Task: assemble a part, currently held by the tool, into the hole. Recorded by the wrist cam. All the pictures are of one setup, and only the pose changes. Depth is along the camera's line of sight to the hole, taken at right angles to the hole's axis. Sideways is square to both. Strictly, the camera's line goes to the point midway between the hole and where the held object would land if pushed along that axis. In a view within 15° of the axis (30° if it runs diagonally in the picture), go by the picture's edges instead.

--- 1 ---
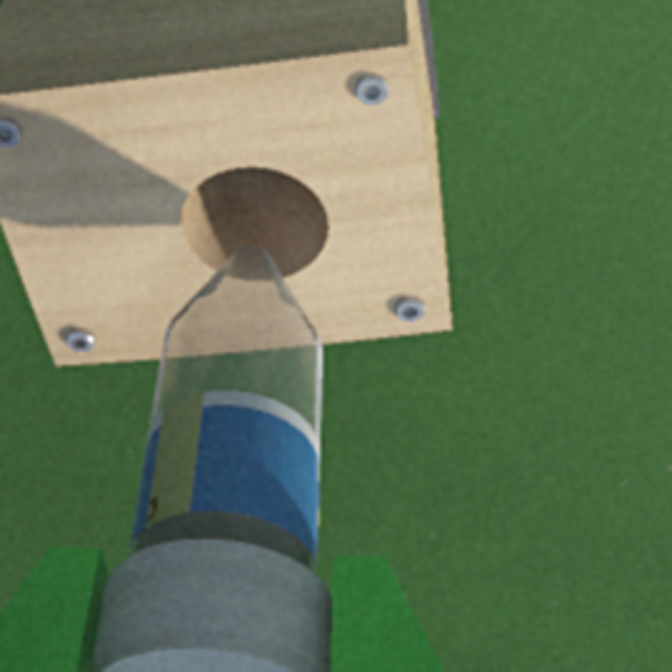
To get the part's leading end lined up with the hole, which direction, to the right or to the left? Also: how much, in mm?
0.0 mm
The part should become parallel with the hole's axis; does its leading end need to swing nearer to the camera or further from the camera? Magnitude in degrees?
0°
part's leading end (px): [251, 258]
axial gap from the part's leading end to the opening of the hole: 7.1 mm

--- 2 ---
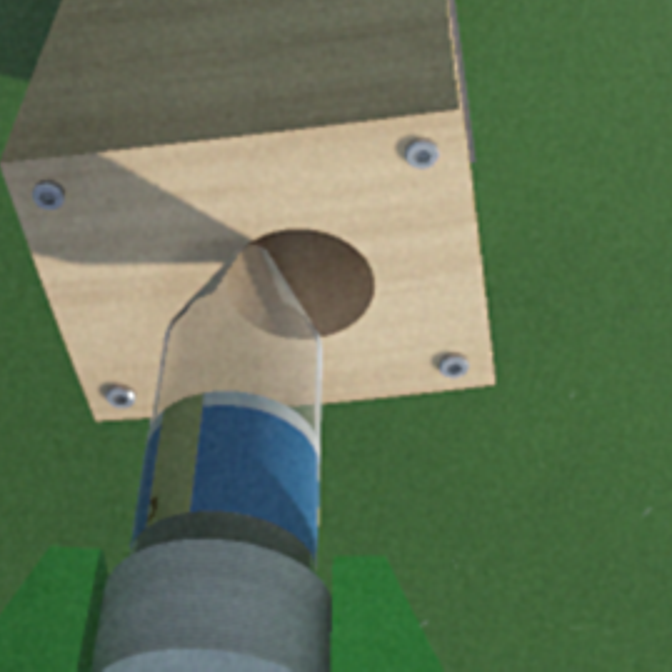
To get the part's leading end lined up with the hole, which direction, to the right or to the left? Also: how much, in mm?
right, 6.9 mm
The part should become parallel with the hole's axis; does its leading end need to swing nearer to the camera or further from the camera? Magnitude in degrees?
0°
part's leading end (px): [251, 258]
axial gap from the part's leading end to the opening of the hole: 1.5 mm

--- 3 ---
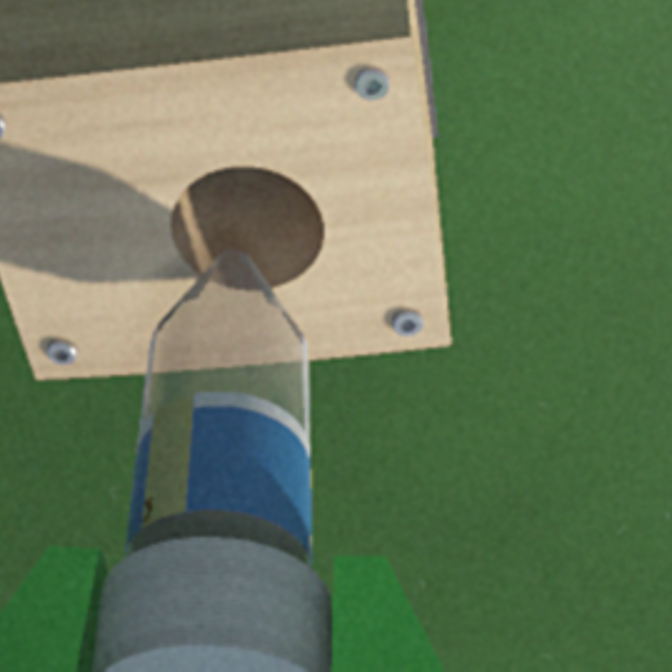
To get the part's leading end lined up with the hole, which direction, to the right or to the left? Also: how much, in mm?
right, 1.3 mm
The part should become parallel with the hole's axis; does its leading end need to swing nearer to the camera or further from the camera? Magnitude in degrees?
further, 2°
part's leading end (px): [233, 264]
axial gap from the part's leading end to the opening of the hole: 0.3 mm

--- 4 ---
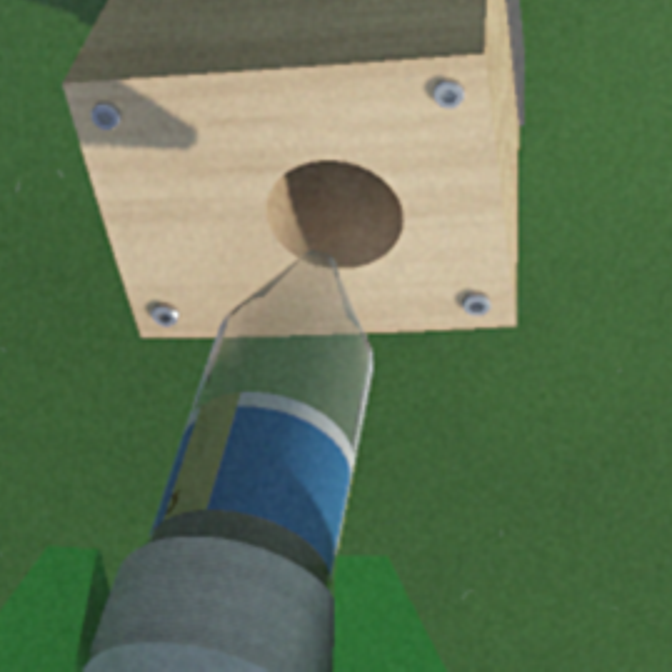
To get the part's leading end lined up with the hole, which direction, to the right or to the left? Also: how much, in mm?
right, 1.0 mm
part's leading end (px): [317, 264]
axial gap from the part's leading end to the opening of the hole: 18.3 mm

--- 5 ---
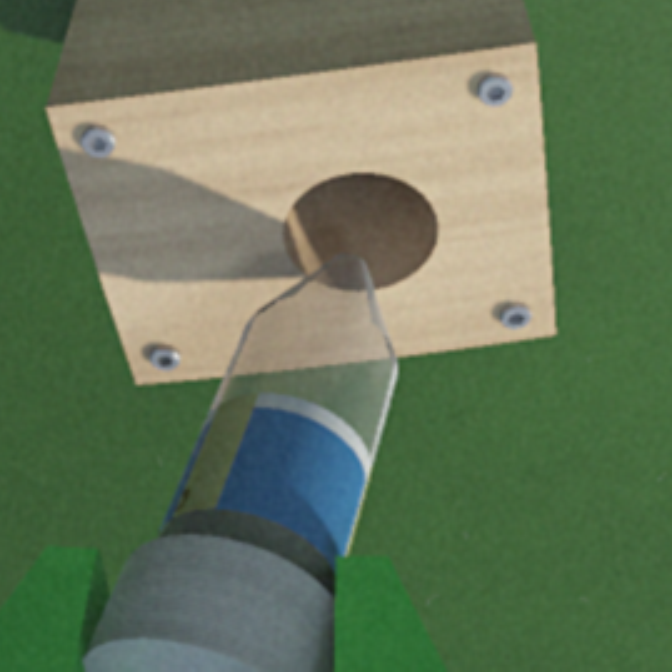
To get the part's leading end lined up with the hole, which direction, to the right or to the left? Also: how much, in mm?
right, 1.8 mm
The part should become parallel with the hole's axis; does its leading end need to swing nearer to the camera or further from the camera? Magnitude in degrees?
nearer, 2°
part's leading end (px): [349, 267]
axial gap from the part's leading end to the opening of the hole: 0.7 mm

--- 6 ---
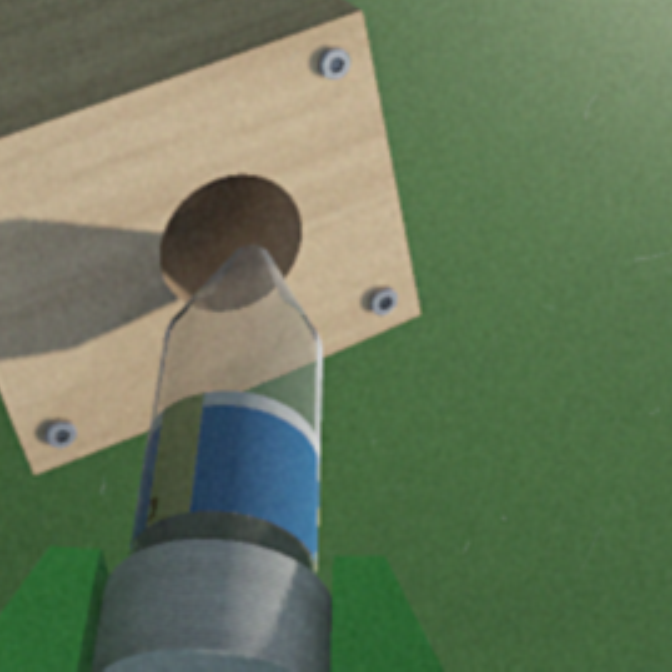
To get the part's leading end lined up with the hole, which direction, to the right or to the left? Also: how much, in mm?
left, 0.7 mm
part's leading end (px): [251, 258]
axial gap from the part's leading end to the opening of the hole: 1.3 mm

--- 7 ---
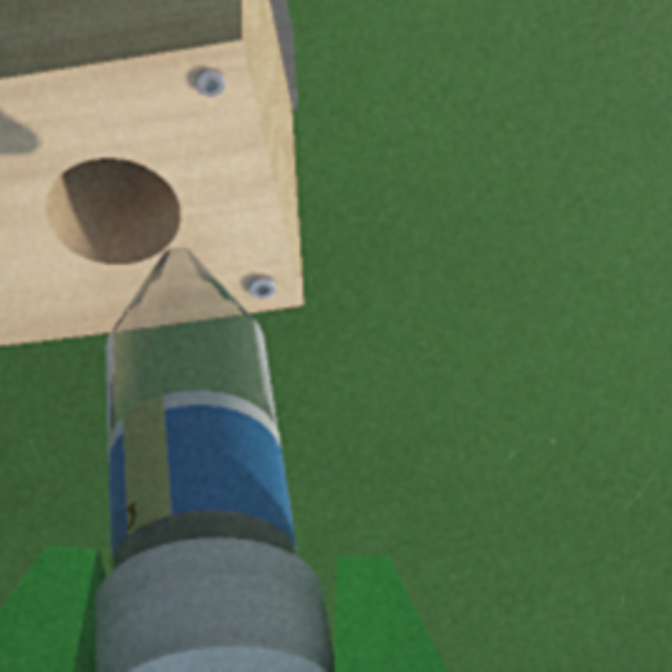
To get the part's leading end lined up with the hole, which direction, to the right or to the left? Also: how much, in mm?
left, 9.8 mm
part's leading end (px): [178, 260]
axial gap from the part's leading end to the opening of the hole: 19.3 mm

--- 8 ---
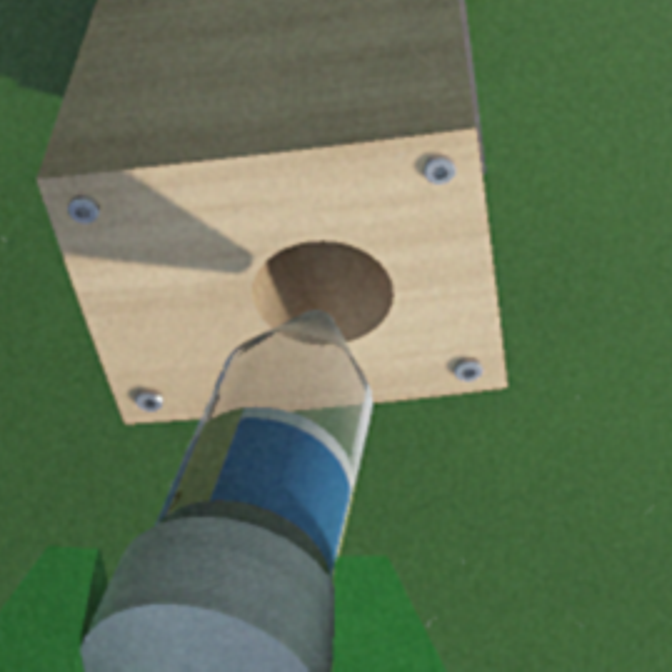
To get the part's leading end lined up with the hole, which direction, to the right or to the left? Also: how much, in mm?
right, 0.7 mm
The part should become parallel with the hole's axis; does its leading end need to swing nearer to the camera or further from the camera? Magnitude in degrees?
nearer, 11°
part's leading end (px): [317, 324]
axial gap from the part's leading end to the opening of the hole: 9.4 mm
